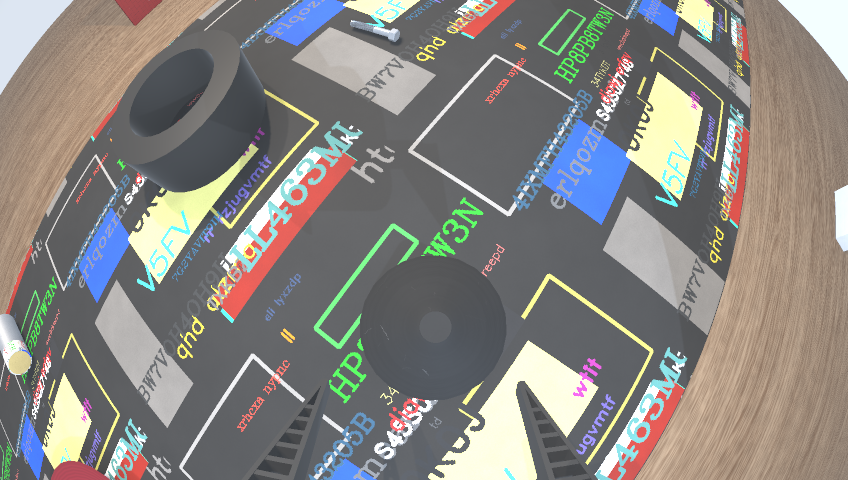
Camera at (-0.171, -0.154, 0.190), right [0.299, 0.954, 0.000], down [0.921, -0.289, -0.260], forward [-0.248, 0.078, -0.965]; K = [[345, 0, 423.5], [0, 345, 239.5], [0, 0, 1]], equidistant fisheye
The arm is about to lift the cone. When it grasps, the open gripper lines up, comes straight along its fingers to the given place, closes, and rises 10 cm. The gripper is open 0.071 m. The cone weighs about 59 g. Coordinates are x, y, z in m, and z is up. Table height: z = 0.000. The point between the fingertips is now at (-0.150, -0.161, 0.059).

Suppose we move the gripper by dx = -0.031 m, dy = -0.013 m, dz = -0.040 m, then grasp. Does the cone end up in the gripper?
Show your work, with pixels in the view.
Open fingertips: (310, 320) and (452, 325)
Their height above the table: 0.019 m
Way in: a finger hits the cone at (453, 343).
Answer: No
